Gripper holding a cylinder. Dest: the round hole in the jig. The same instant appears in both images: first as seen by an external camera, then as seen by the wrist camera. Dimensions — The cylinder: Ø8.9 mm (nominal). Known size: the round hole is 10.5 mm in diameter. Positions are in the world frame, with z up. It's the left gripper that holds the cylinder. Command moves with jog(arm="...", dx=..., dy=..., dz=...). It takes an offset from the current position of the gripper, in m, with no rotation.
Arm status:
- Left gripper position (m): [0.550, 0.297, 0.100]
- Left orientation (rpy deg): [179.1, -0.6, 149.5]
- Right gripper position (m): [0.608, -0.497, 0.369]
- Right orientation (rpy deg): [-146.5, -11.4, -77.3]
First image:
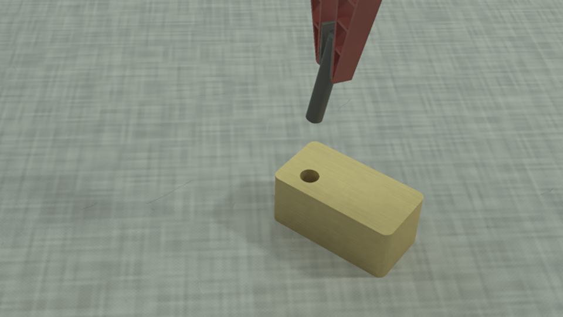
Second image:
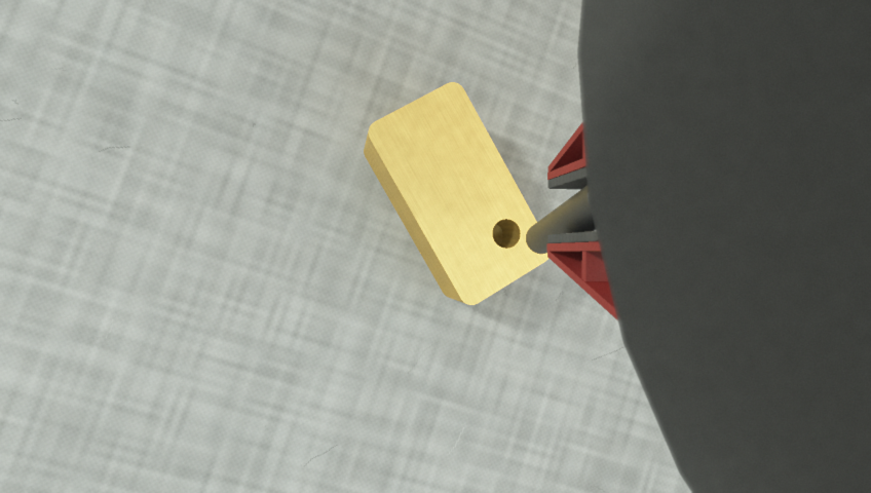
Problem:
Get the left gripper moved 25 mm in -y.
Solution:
jog(arm="left", dx=0.000, dy=-0.025, dz=0.000)
